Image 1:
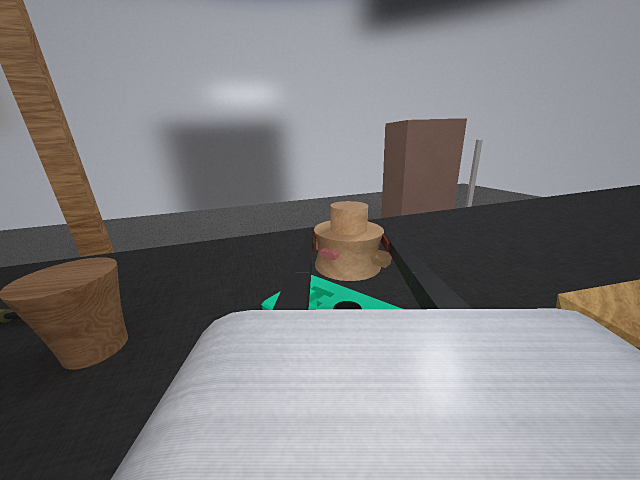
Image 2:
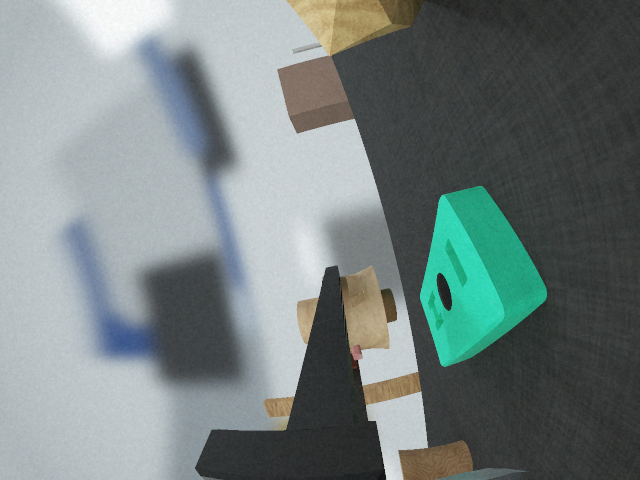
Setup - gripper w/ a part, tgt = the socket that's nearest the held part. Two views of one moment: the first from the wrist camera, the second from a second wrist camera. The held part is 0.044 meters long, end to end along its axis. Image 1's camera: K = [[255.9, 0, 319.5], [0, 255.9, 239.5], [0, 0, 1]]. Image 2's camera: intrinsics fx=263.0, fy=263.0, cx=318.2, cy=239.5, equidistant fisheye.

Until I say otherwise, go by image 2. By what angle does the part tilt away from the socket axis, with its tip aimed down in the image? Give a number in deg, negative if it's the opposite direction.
+2
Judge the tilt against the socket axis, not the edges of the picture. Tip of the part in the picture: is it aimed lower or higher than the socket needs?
lower
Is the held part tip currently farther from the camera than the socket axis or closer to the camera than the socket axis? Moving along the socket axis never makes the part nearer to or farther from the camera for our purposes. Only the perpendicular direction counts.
Farther
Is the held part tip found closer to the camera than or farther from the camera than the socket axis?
Farther
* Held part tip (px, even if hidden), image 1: (347, 273)
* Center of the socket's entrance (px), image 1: (347, 309)
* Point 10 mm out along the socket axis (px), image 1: (347, 296)
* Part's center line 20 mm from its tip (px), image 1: (348, 244)
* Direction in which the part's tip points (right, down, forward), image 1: [0.01, 0.93, 0.36]
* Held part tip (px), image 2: (393, 304)
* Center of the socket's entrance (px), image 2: (443, 291)
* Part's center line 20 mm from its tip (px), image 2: (352, 313)
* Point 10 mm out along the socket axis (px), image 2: (425, 297)
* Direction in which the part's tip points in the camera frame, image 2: [0.97, -0.22, -0.10]
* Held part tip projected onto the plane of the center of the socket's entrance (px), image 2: (442, 290)
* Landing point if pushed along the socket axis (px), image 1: (347, 307)
